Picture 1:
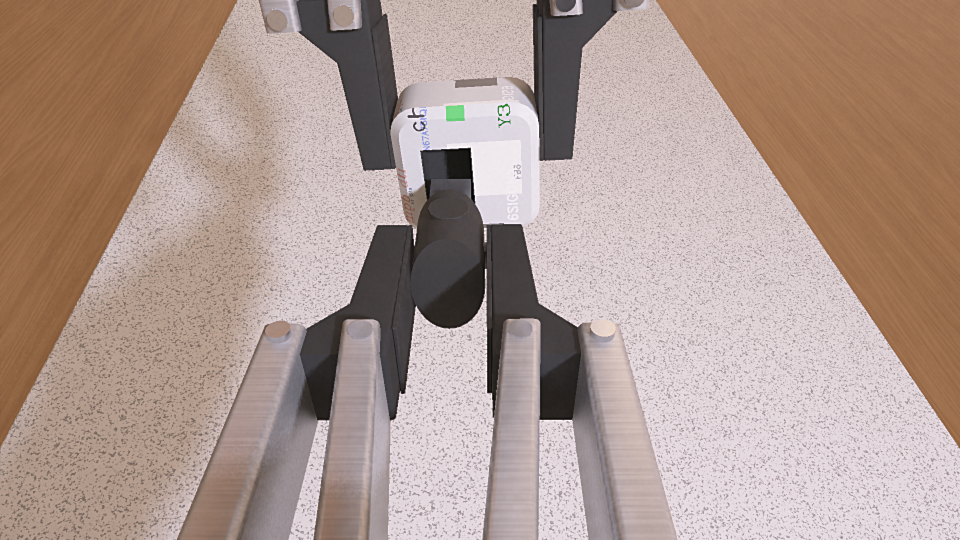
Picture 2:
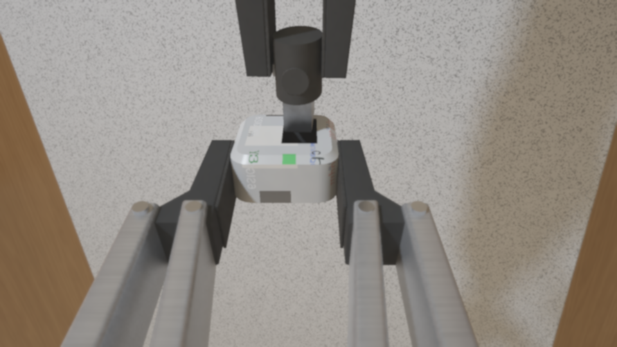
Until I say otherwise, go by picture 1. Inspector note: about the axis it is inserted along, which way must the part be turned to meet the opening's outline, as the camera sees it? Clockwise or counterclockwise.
counterclockwise

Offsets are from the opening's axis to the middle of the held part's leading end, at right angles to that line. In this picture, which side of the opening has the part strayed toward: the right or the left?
It has strayed toward the right.

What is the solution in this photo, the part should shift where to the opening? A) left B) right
A

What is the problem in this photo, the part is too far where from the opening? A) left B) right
B

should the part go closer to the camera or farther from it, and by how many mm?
closer to the camera, 6.7 mm

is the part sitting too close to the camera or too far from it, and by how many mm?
too far from the camera, 6.7 mm

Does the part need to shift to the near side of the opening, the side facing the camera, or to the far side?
near
